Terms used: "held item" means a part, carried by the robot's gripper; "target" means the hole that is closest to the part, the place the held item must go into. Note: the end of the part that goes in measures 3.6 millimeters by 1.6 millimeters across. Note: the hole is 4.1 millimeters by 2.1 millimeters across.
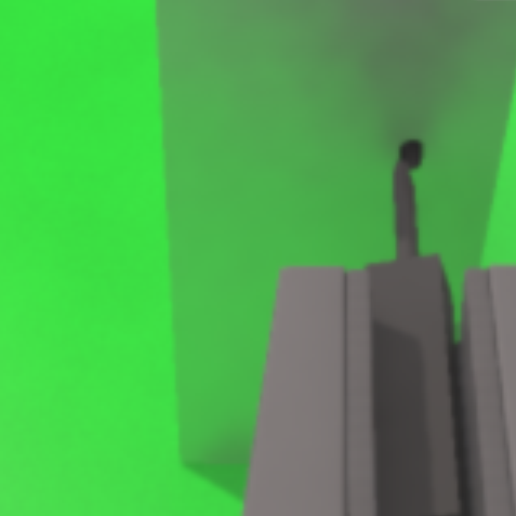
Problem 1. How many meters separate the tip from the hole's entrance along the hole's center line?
0.0002 m
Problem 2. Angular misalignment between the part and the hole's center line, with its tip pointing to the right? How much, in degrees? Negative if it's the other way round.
0
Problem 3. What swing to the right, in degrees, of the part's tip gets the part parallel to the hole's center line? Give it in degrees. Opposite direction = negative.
0
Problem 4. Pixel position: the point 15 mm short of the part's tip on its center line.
(411, 316)
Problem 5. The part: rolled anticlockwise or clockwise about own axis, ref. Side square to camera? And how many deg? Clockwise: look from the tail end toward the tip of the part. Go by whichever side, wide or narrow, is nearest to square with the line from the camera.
Unclear from this view: somewhere between 2° clockwise and 26° anticlockwise. A closer look or another angle would help.
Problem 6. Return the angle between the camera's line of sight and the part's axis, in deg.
52°
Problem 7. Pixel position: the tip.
(402, 167)
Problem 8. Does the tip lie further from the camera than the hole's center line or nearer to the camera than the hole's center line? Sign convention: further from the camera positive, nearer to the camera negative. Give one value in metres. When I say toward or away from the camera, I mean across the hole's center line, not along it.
0.0013
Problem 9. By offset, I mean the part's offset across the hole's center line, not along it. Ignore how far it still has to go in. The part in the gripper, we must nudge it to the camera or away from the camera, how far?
To the camera, 1.3 mm.
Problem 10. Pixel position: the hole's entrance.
(410, 155)
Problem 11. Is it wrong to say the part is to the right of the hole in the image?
Yes
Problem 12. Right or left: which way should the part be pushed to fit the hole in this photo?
It should be pushed to the right.
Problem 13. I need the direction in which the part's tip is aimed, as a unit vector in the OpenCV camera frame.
[-0.02, -0.68, 0.74]
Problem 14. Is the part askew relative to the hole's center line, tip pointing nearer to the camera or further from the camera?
Nearer
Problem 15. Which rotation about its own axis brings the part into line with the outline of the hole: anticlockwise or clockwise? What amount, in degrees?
Can't tell exactly from this view: probably between 27° clockwise and 1° anticlockwise. A closer look or another angle would help.
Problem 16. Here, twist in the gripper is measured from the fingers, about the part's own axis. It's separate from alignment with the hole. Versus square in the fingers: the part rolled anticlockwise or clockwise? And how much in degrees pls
Hard to tell from this view: probably between 6° clockwise and 22° anticlockwise. I'd look again from closer, or from another side.
